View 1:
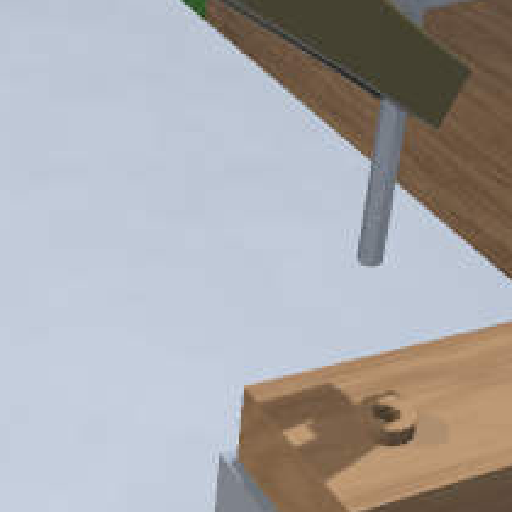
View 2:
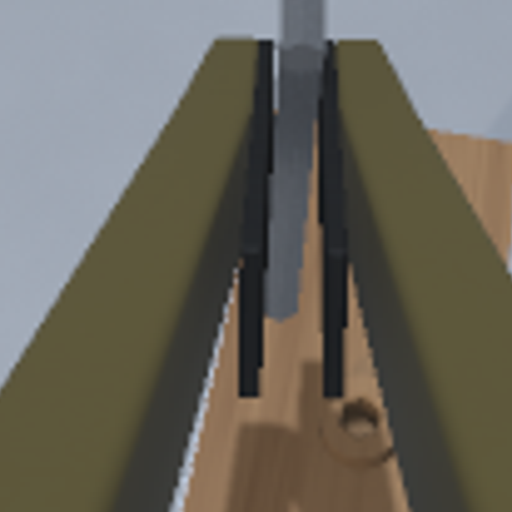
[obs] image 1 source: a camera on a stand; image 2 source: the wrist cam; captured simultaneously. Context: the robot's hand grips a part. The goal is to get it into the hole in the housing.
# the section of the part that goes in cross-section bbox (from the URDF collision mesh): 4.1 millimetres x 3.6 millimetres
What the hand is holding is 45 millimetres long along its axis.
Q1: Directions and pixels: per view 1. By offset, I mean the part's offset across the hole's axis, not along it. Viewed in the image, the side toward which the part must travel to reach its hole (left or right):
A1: Right
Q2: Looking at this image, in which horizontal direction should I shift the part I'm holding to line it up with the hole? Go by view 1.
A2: To the right.
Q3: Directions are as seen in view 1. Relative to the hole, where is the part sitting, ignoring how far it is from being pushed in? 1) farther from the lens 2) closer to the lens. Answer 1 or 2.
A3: 1
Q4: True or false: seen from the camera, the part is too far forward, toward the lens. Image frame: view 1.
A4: False
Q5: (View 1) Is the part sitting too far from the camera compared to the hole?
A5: Yes
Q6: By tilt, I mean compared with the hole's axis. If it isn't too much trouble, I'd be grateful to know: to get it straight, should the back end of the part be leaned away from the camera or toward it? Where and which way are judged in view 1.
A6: Away
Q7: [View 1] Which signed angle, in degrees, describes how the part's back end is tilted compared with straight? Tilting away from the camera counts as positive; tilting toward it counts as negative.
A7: -2°
